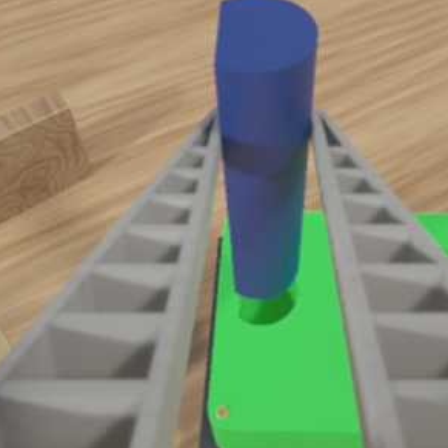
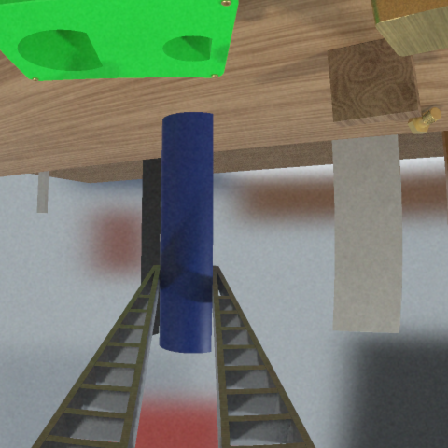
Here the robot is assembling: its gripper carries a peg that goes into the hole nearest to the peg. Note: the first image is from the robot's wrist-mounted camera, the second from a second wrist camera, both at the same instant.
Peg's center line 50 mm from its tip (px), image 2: [193, 225]
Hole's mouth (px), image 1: [261, 289]
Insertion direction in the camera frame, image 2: [0.01, -0.99, 0.12]
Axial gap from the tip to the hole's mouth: 42.8 mm
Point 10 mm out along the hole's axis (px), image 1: [261, 278]
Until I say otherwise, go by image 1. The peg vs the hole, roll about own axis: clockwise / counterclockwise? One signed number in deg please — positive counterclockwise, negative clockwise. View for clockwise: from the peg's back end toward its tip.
+1
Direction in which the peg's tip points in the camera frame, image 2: [0.01, -0.99, 0.12]
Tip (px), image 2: [193, 120]
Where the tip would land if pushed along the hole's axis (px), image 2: [193, 41]
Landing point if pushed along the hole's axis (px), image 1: [260, 311]
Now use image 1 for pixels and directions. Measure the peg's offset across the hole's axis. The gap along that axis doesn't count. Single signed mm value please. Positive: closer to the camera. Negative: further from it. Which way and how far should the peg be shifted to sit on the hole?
-10.0
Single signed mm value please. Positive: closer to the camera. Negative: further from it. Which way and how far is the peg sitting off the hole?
10.0
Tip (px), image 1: [259, 260]
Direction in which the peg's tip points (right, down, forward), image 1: [0.00, 0.71, 0.70]
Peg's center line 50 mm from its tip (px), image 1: [257, 178]
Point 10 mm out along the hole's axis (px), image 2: [192, 66]
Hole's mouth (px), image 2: [192, 49]
